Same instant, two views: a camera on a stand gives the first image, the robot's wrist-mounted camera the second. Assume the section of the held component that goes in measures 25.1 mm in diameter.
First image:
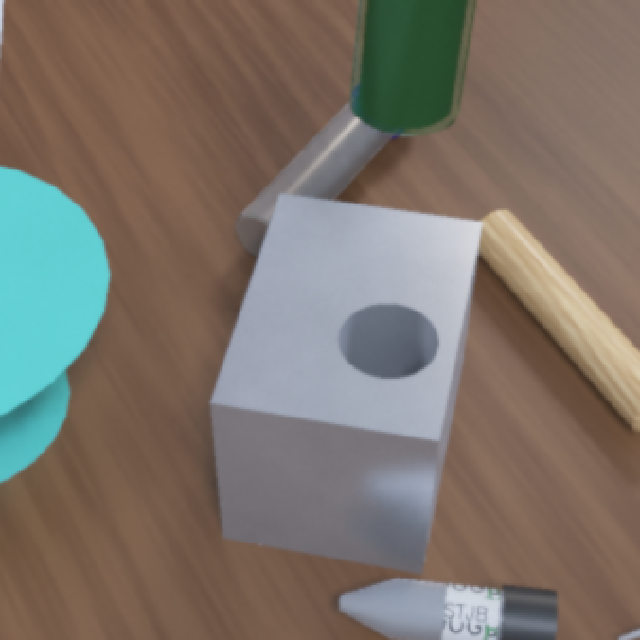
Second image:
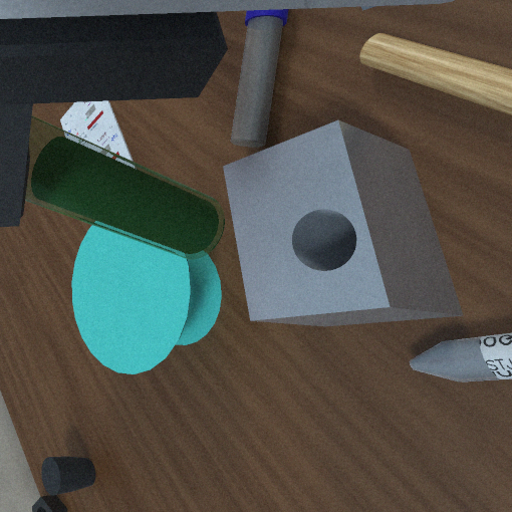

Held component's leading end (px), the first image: (403, 109)
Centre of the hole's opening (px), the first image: (388, 340)
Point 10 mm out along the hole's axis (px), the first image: (390, 316)
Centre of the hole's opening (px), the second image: (322, 239)
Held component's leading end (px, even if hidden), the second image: (197, 227)
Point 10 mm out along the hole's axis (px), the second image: (309, 237)
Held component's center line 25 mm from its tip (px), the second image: (149, 208)
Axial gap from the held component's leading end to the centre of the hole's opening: 85.5 mm
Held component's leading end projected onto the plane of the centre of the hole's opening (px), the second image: (326, 252)
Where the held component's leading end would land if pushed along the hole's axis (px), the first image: (386, 356)

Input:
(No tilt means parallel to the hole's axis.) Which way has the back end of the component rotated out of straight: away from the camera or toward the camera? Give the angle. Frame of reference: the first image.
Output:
Away from the camera, 8°

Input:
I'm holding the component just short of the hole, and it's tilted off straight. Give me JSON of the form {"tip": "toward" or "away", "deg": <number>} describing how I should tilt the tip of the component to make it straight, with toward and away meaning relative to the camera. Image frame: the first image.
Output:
{"tip": "away", "deg": 8}

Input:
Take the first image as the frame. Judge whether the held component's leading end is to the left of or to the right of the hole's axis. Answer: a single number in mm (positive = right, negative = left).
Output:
-0.2

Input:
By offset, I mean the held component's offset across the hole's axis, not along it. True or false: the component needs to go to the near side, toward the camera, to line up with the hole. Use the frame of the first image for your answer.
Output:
False

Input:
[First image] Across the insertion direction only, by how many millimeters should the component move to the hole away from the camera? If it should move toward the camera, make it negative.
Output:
+6.1 mm

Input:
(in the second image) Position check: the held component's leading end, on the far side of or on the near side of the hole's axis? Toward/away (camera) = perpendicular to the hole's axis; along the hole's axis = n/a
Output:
Near side

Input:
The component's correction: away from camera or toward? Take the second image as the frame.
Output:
Away from the camera.
